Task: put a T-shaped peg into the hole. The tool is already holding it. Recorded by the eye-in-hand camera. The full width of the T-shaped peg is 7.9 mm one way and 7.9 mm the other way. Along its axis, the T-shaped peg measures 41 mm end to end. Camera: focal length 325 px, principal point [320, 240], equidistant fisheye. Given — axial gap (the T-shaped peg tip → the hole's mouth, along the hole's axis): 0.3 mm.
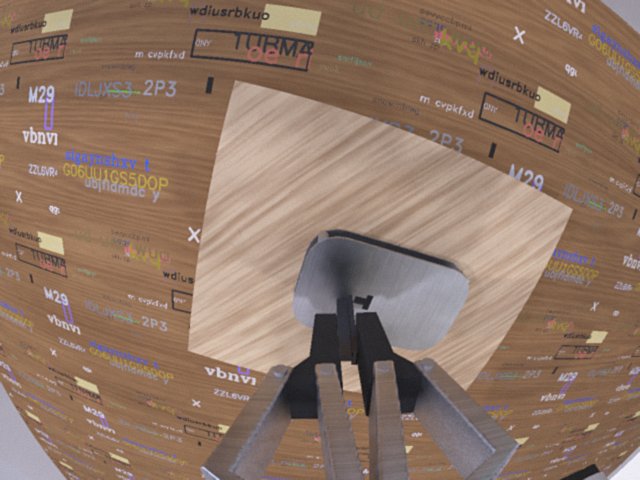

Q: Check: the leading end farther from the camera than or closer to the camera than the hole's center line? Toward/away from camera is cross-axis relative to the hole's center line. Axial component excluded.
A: Closer
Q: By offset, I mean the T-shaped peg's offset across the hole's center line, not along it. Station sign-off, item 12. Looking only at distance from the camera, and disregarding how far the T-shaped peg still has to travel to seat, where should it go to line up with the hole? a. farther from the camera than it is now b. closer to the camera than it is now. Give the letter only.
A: a
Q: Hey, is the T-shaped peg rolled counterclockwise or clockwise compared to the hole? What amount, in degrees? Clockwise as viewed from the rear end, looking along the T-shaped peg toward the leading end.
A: Counterclockwise, 18°
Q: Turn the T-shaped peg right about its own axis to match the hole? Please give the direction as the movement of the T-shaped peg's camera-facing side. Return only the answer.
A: Yes
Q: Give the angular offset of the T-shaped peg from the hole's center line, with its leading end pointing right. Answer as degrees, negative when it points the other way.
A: 2
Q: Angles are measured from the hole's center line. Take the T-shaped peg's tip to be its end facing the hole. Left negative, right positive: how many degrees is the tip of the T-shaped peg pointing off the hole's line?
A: 2°
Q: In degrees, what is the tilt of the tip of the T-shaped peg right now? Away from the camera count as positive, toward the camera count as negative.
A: -2°
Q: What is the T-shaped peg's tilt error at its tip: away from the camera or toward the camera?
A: The tip is off by 2° toward the camera.
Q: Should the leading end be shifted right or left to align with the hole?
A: Right
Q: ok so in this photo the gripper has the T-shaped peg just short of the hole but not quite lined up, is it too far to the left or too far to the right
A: too far to the left
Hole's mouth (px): [362, 301]
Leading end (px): [344, 301]
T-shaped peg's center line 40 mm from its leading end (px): [347, 358]
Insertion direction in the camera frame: [0.01, -0.38, 0.92]
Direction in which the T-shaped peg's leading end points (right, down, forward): [0.03, -0.42, 0.91]
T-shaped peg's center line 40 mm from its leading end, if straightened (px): [349, 354]
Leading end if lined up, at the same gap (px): [362, 301]
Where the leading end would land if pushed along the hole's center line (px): [344, 300]
